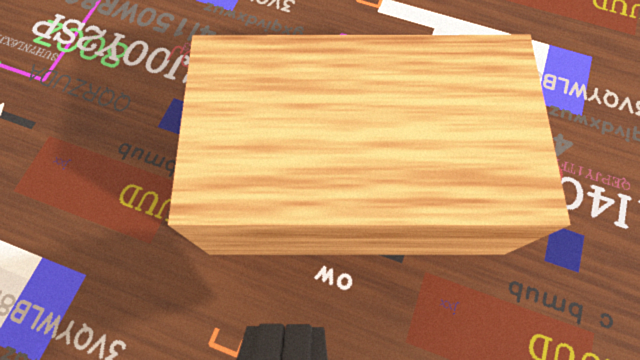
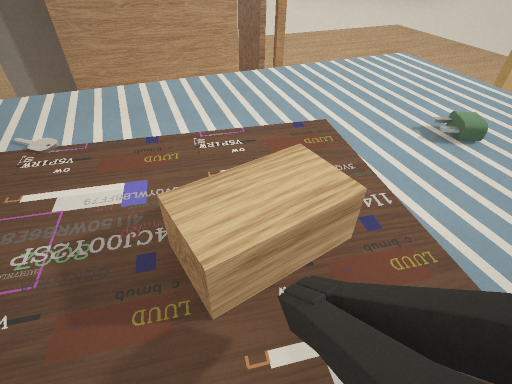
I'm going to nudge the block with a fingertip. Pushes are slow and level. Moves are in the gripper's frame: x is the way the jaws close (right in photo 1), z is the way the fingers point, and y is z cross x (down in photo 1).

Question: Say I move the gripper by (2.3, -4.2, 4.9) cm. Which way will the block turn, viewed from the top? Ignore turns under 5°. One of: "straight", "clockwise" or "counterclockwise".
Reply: straight
